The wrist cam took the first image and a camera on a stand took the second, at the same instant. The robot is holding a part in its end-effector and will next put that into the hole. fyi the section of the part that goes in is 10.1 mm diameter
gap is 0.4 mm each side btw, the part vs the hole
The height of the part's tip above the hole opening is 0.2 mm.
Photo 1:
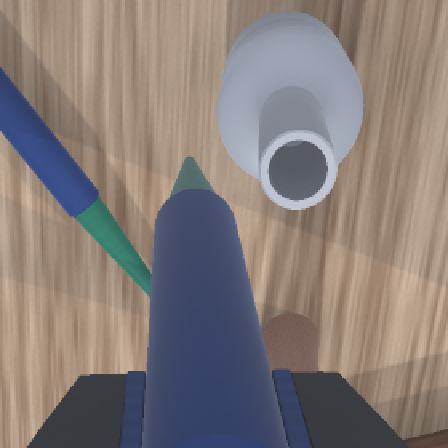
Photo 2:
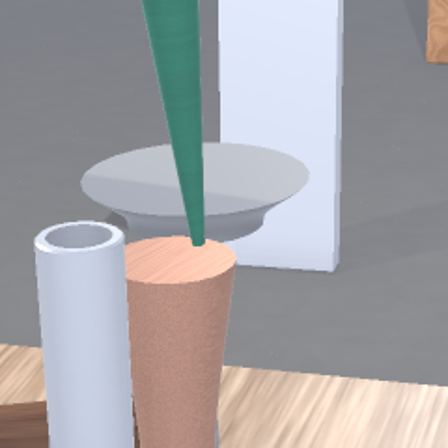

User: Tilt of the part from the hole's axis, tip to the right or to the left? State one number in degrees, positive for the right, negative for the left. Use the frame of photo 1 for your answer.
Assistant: -5
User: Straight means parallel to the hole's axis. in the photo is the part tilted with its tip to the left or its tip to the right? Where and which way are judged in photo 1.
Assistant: left
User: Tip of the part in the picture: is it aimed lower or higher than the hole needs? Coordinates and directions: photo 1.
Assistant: lower
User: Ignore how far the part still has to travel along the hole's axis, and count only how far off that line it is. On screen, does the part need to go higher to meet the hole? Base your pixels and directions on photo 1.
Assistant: No
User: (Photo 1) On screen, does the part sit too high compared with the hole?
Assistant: Yes
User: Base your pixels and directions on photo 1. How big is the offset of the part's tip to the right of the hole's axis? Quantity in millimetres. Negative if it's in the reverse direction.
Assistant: -19.9
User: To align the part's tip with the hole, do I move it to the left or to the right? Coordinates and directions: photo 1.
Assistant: Right
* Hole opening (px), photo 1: x=297, y=170
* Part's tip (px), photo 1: x=189, y=161
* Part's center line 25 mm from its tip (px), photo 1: x=192, y=192
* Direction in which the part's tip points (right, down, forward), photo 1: [0.00, -0.48, 0.88]
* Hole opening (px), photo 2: x=78, y=236
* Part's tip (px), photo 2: x=198, y=244
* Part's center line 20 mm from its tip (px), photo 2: x=184, y=119
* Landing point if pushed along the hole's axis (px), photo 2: x=198, y=245
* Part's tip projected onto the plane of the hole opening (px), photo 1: x=189, y=161
